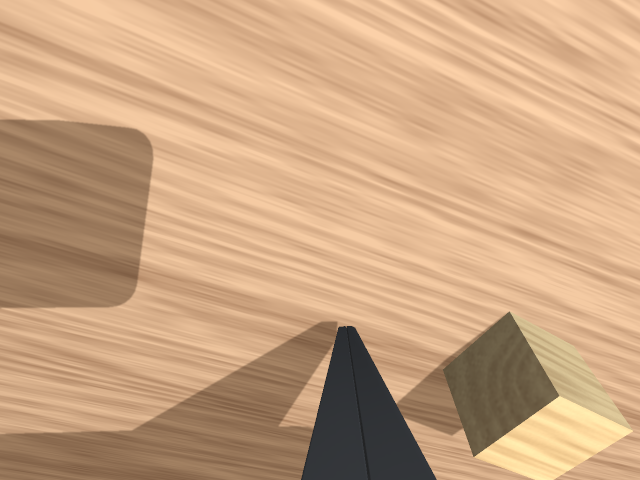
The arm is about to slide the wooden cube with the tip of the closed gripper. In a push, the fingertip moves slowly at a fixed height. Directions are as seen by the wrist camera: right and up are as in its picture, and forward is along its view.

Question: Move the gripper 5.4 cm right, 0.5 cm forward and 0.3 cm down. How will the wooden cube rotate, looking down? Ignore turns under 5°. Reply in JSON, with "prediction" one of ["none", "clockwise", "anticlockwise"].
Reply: {"prediction": "clockwise"}

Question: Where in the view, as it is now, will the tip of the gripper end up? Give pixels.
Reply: [540, 340]

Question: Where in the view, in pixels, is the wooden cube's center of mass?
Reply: [527, 397]

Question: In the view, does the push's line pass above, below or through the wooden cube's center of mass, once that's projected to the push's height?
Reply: Above it
